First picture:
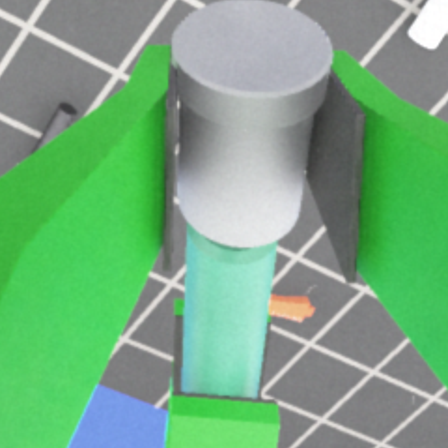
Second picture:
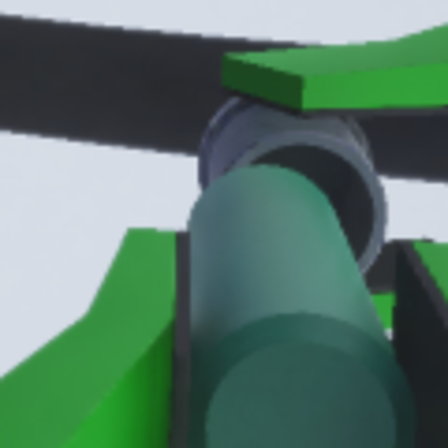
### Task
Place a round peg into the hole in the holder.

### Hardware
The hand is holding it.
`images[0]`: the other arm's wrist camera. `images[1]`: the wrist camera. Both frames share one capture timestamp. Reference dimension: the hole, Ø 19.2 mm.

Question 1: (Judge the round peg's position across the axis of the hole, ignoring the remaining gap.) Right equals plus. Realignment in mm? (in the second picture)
5.5 mm
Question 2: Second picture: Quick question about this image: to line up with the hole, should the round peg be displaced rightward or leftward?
It should be displaced rightward.
